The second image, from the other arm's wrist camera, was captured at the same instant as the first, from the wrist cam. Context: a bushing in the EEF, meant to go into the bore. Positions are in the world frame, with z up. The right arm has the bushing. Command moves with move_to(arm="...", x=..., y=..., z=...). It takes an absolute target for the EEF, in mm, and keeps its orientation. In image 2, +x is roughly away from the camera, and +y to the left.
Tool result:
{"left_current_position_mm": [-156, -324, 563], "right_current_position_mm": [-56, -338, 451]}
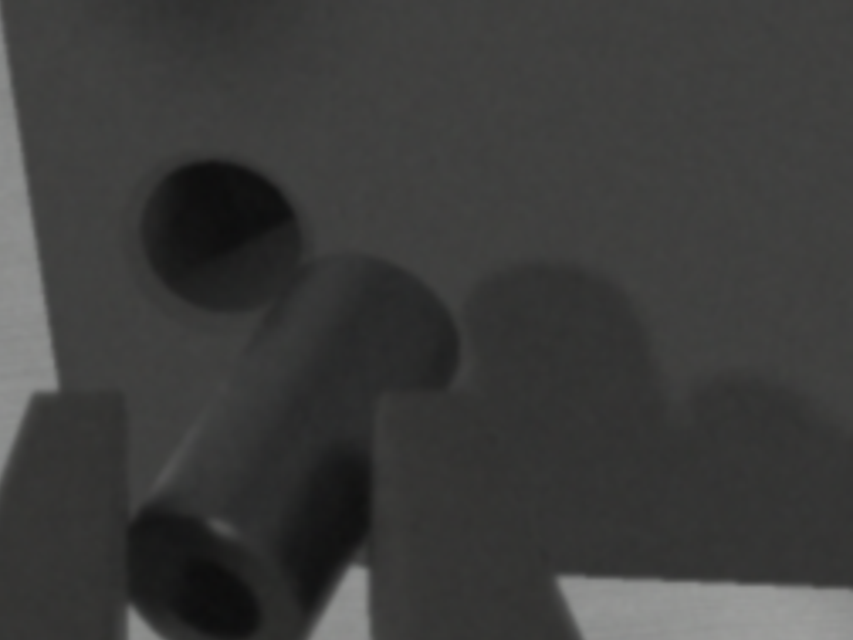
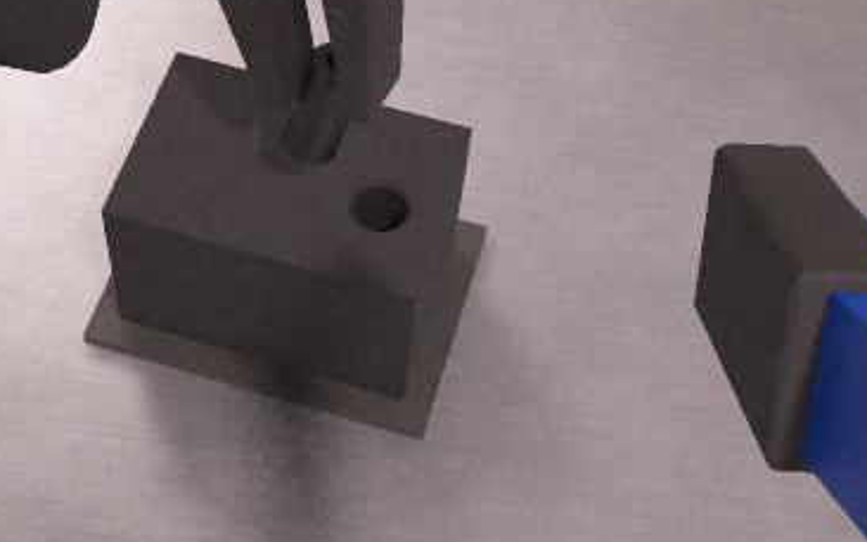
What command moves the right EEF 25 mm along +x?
move_to(arm="right", x=-31, y=-338, z=451)

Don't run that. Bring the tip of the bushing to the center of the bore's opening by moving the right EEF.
move_to(arm="right", x=-59, y=-353, z=431)
